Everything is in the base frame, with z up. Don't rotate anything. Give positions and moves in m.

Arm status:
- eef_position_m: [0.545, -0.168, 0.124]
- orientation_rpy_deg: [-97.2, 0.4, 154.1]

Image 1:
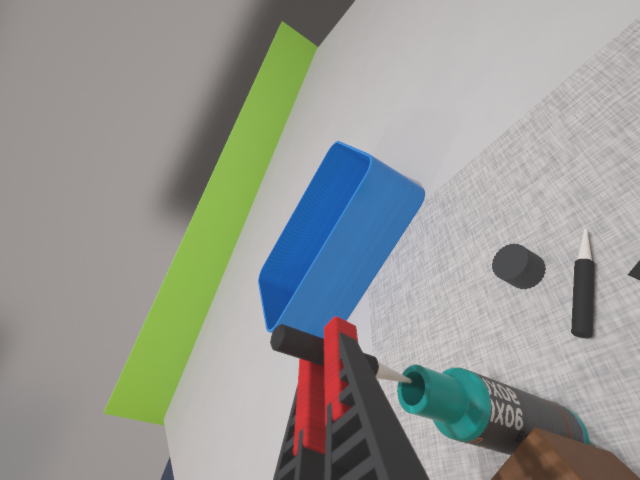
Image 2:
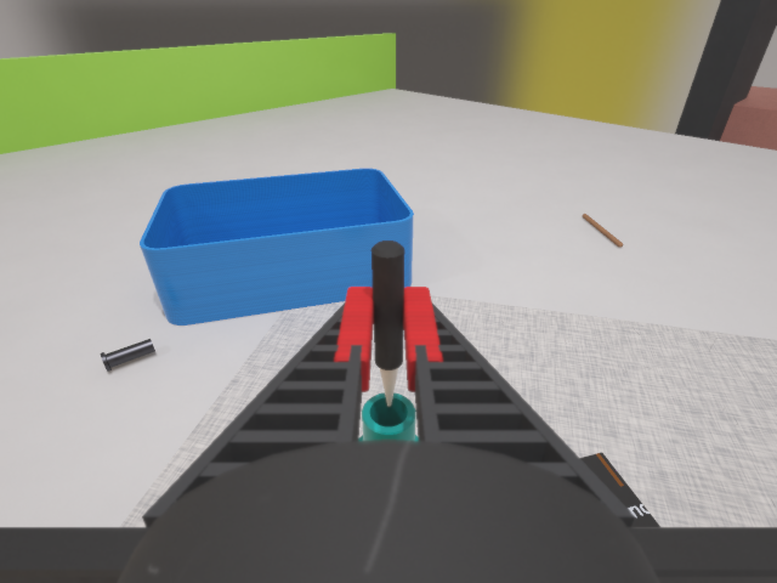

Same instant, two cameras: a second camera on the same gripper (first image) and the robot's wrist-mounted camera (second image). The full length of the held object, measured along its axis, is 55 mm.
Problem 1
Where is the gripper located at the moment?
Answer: [0.545, -0.168, 0.124]
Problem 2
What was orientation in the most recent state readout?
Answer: [-97.2, 0.4, 154.1]
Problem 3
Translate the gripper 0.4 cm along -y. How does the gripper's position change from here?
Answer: [0.000, -0.004, 0.000]
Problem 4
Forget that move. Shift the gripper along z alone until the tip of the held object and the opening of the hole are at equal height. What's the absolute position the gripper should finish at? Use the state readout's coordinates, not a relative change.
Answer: [0.545, -0.168, 0.124]
